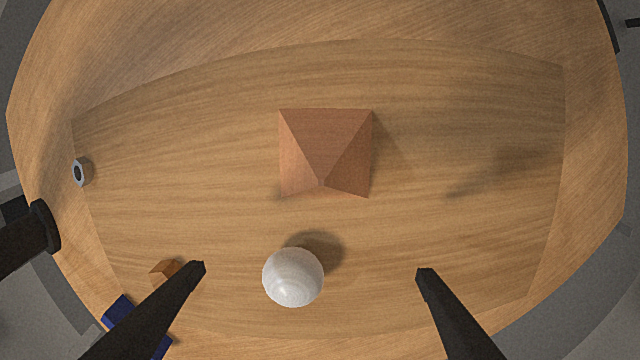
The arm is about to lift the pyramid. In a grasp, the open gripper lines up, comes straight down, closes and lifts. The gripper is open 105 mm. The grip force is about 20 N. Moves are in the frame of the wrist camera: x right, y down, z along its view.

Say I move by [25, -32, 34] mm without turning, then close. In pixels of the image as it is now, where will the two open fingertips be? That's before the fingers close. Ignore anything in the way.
[263, 200] and [433, 201]

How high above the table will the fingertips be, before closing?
18 mm

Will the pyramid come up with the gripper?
No.
